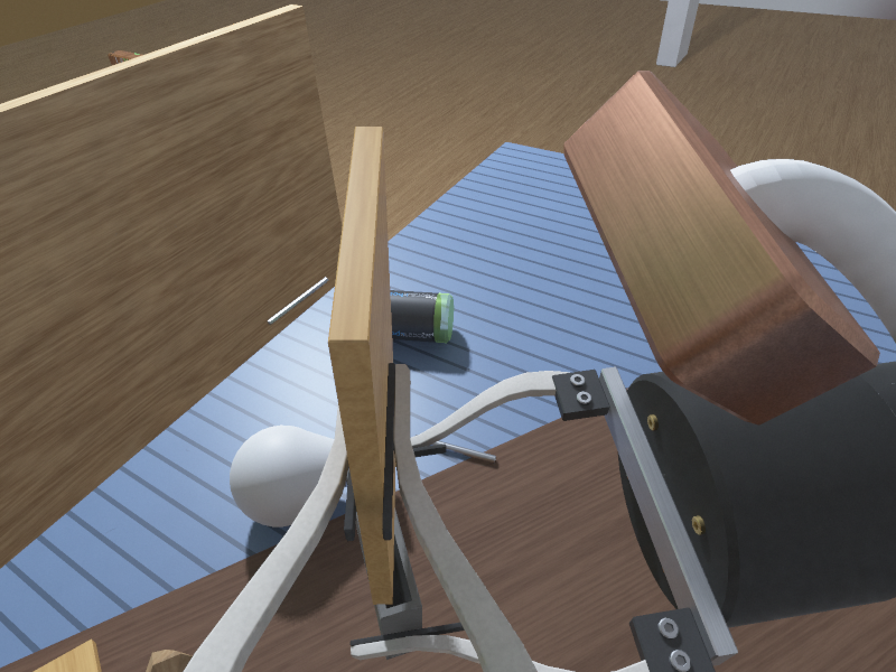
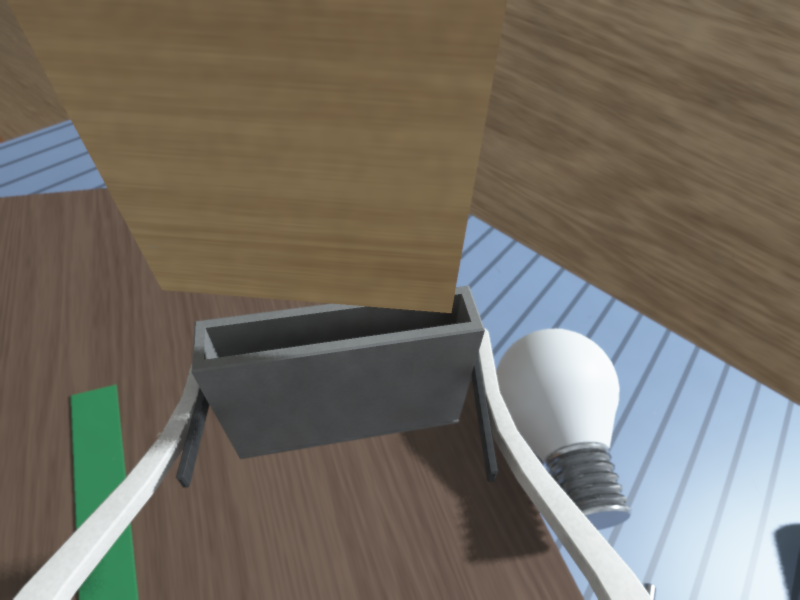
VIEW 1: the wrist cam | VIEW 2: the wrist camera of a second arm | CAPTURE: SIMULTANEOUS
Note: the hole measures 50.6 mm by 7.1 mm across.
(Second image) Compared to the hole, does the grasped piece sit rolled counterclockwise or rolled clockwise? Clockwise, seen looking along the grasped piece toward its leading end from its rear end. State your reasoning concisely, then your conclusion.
Across its leading end, its midline runs from (167, 279) to (451, 302)
Matched to the hole, that would run from (158, 310) to (446, 272)
So it's rolled about 16° clockwise
Final answer: Clockwise

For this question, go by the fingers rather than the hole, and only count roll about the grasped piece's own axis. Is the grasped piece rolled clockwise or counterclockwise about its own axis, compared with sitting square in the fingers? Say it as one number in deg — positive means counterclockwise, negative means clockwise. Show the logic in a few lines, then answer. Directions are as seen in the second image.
Across its leading end, its midline runs from (167, 279) to (451, 302)
Square in the fingers, that would run from (167, 279) to (451, 302)
So it's rolled about 0°
Final answer: 0

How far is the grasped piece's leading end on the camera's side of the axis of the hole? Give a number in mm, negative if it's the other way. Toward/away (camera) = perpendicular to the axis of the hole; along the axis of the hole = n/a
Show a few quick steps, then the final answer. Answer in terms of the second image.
The second image: leading end at (307, 291), hole at (340, 324)
The first image: leading end at (385, 510), hole at (377, 517)
Let g be the gap along the axis, d the offset away from the second image's camera, and s the offset to the right in the second image
s ≈ -4.9 mm
In the second image it looks 6.2 mm out along the axis: 0.58 g + 0.82 d + 0.03 s = 6.2
In the first image it looks 2.5 mm across the axis (right is positive): -0.99 d - 0.12 s = 2.5
Solving: g = 13.7 mm, d = -1.9 mm
Final answer: 1.9

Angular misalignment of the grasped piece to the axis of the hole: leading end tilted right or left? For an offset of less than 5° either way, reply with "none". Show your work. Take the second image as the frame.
Leading end at (307, 291)
30 mm back along its center line: (279, 137)
If it were straight, that would be at (282, 136)
The difference has a component of 2.5 px left
At about 8.31 px/mm, that's 2.5 / 8.31 = 0.3 mm
Its rear end leans asin(0.3 / 30) = 1° that way, so its leading end points right
Final answer: none

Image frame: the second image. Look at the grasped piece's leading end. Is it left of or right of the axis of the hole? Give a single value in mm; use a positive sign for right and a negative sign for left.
-4.9

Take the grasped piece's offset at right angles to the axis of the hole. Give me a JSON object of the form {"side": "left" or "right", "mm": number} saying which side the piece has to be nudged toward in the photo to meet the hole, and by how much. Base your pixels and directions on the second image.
{"side": "right", "mm": 4.9}
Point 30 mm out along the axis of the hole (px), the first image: (371, 466)
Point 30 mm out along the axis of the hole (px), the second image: (328, 207)
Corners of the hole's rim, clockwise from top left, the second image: (205, 327), (461, 293), (471, 321), (203, 359)
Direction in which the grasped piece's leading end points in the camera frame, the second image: [-0.02, 0.61, 0.79]
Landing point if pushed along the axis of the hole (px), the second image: (315, 336)
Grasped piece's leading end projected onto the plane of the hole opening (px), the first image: (387, 531)

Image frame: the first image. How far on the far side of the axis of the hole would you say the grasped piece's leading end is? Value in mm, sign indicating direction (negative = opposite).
-4.6

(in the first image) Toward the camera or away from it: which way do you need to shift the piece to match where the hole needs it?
Away
